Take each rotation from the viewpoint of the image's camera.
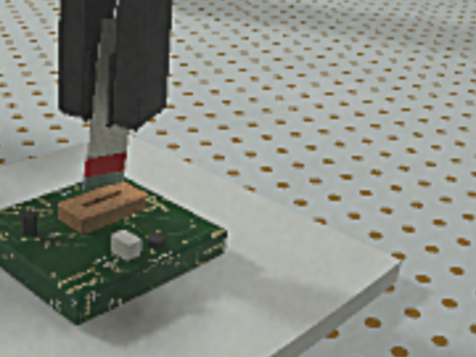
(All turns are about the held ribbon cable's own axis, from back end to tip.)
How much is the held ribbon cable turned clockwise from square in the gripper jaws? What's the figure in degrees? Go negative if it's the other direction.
25

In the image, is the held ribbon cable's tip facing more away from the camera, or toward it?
Away
